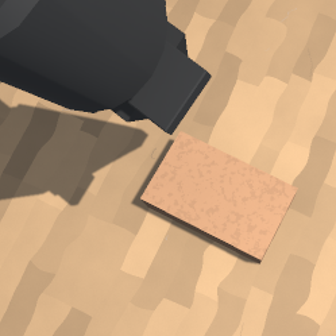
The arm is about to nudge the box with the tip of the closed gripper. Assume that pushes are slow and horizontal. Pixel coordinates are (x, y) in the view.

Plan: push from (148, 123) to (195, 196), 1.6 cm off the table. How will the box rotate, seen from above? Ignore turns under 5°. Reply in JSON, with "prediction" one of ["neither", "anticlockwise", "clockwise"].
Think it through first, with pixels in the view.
In the view, it goes mostly down.
The center of mass is at (220, 197).
The push's line passes left of the center of mass.
Pushing down, left of the center of mass, turns it counterclockwise.
Answer: {"prediction": "anticlockwise"}
